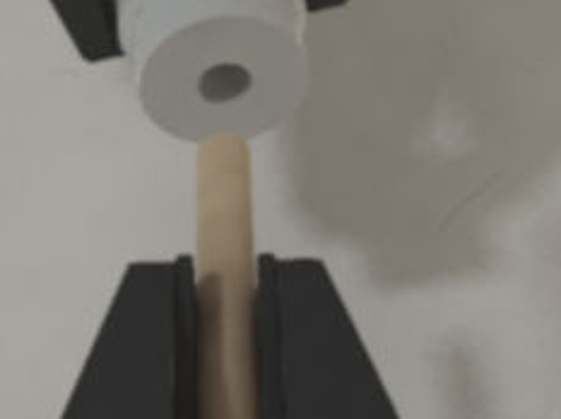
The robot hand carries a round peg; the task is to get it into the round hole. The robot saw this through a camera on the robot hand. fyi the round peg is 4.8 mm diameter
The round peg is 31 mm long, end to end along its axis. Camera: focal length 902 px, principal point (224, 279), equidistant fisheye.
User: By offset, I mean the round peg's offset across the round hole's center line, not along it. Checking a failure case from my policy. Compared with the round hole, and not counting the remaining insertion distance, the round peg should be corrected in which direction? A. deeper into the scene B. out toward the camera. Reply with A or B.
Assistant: A
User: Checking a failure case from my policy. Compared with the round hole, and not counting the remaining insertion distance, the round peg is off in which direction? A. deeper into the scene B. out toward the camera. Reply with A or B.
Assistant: B
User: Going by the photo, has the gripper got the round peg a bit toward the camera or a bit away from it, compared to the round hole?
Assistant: A bit toward the camera, 2.1 mm.
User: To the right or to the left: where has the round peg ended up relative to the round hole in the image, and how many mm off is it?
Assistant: To the left, 1.3 mm
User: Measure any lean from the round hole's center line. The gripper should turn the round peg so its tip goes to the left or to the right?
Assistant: So the tip goes to the left.
